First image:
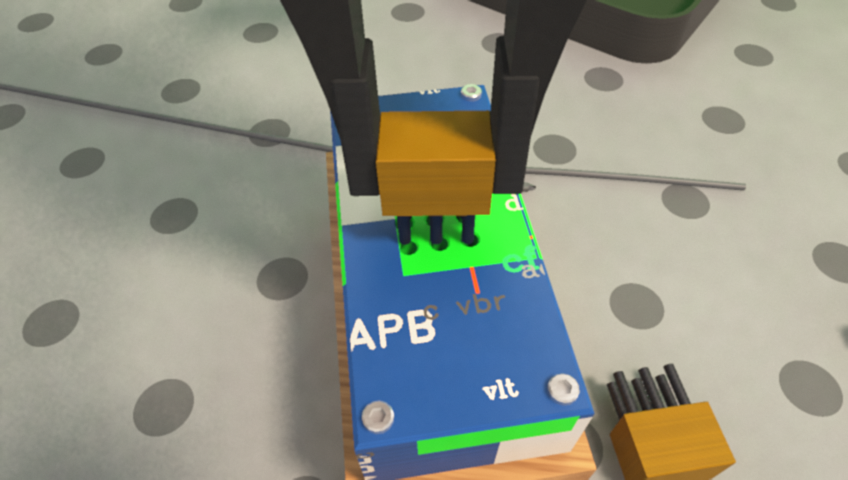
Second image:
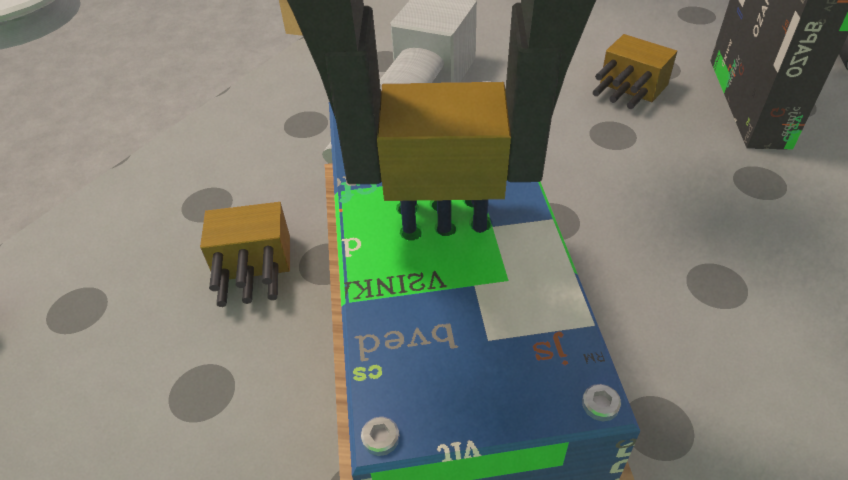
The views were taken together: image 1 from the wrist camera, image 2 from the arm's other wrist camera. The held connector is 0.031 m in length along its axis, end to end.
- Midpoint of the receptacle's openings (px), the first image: (437, 230)
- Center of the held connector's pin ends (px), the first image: (436, 228)
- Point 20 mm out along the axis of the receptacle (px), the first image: (437, 177)
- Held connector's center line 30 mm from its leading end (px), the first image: (435, 137)
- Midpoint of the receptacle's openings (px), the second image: (443, 215)
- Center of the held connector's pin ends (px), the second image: (444, 214)
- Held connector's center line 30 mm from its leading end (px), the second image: (443, 112)
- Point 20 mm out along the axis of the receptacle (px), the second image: (441, 147)
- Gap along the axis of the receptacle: 0.5 mm
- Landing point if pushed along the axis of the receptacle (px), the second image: (444, 216)
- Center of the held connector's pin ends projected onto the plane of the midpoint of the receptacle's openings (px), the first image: (436, 229)
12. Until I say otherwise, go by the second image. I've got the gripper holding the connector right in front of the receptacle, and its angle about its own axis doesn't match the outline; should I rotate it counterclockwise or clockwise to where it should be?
Rotate it 9° counterclockwise.
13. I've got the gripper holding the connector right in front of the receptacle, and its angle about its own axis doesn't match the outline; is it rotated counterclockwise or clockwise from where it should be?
It's rotated 9° clockwise from where it should be.
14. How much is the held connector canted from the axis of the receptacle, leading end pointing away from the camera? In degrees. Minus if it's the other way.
3
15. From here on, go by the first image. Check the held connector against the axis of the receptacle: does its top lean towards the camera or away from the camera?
Away
